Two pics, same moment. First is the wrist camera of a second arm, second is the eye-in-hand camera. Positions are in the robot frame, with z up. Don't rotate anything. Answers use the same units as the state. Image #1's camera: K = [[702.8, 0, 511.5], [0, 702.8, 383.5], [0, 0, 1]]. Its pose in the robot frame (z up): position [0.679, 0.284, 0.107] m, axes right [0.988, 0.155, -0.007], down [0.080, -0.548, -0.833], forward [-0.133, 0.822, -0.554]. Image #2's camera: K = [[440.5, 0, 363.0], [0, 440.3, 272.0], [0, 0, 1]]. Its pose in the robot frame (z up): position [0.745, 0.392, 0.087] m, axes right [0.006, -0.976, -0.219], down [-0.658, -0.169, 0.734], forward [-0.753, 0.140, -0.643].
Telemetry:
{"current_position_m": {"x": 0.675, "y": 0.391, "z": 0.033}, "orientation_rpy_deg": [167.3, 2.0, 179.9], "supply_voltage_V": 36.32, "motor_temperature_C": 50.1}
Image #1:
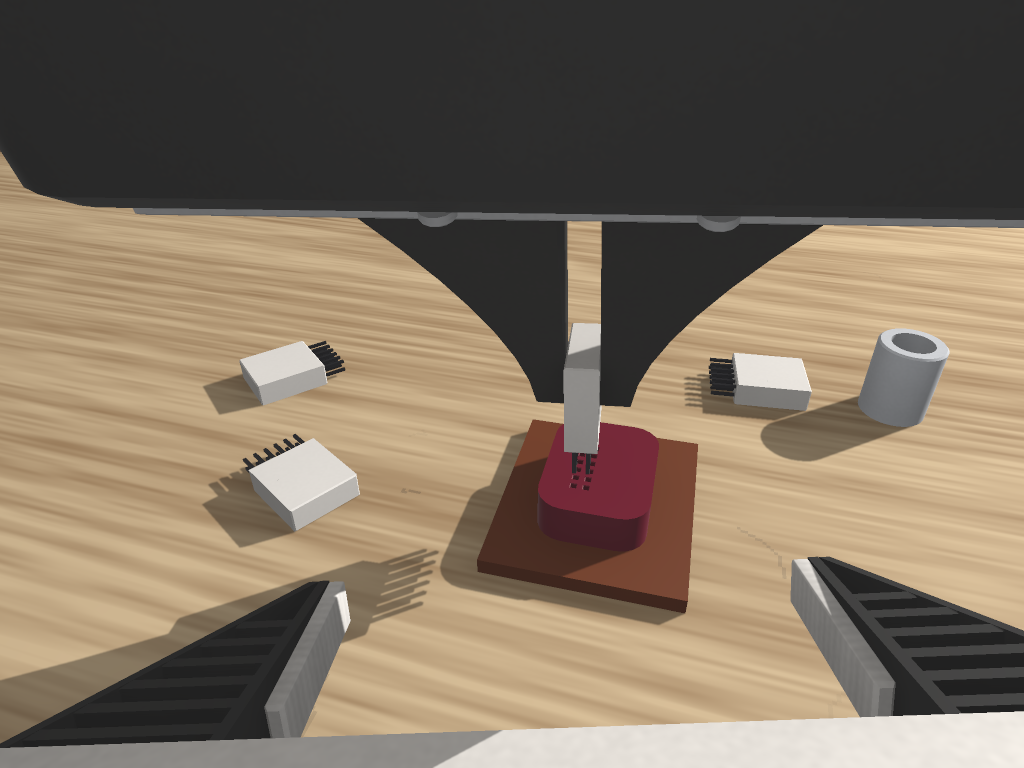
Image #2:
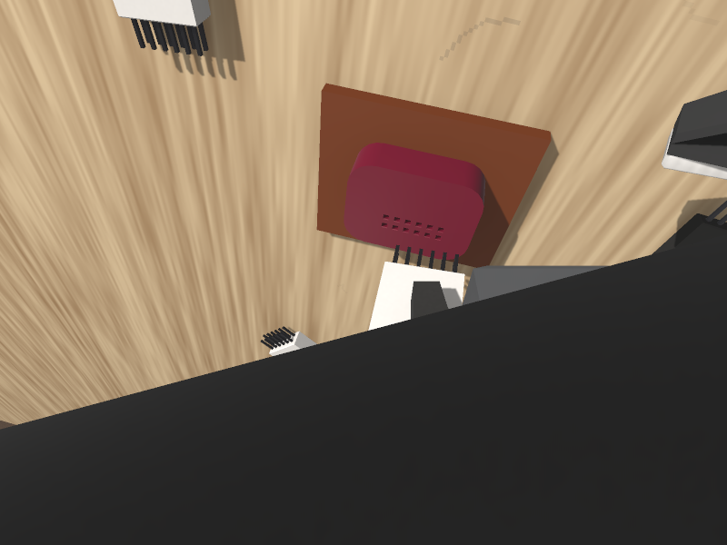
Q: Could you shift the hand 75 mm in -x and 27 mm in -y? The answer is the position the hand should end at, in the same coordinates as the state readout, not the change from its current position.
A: {"x": 0.600, "y": 0.364, "z": 0.033}
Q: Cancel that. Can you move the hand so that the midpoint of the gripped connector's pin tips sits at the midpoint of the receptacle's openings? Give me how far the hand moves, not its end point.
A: {"x": 0.000, "y": 0.004, "z": -0.007}
